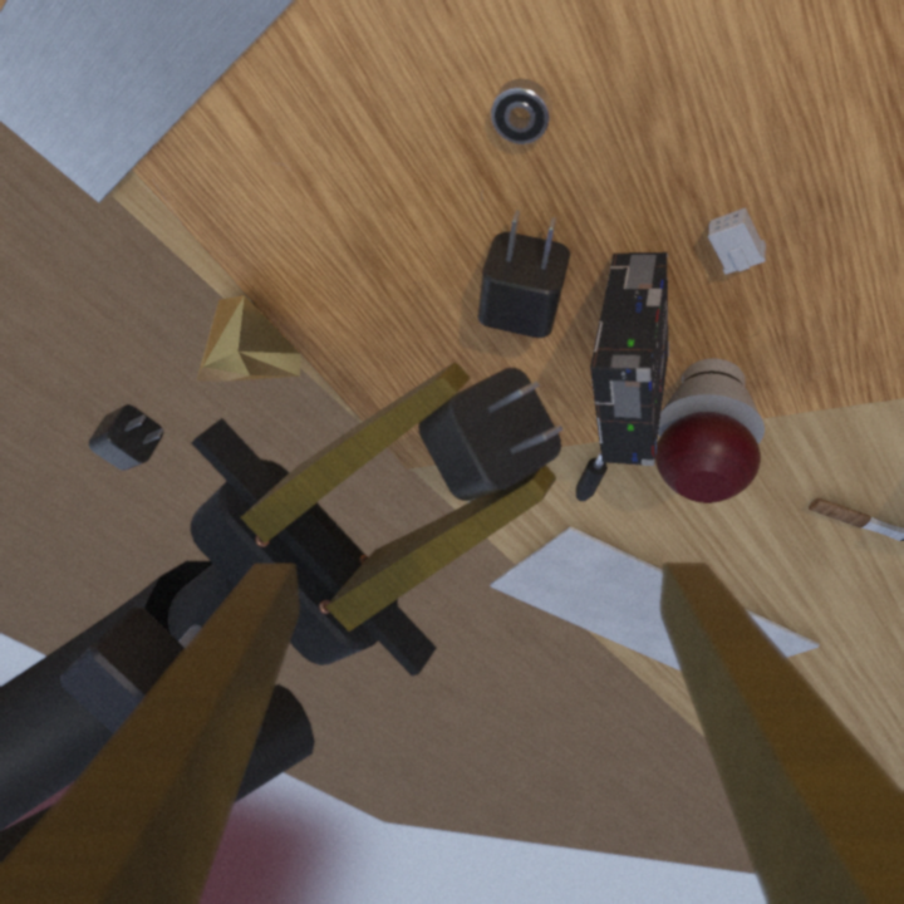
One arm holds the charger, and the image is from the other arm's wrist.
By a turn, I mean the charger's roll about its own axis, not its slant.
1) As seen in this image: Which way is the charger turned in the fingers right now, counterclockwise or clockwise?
clockwise

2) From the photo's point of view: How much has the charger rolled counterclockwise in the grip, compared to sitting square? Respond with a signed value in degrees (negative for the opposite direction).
-14.8

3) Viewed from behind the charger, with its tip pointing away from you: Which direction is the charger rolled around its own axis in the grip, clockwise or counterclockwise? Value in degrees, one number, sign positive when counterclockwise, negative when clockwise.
14.8

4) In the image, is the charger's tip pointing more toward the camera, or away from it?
toward

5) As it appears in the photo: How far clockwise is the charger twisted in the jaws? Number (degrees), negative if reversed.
14.8
